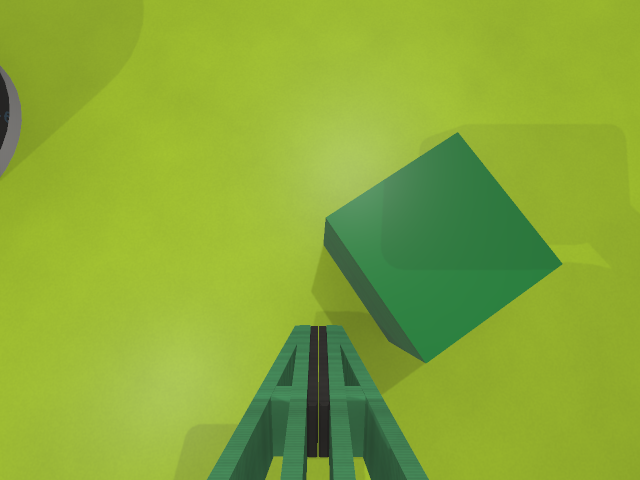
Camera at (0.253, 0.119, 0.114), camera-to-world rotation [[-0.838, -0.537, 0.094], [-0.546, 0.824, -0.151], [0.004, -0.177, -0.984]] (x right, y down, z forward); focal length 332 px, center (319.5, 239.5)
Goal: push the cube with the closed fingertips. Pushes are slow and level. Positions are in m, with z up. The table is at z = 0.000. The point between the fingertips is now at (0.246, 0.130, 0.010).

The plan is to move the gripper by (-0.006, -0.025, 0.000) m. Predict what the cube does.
It slides along with almost no turn.

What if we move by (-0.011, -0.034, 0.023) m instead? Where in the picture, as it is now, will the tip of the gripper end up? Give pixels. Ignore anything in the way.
(432, 263)

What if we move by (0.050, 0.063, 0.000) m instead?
(50, 441)
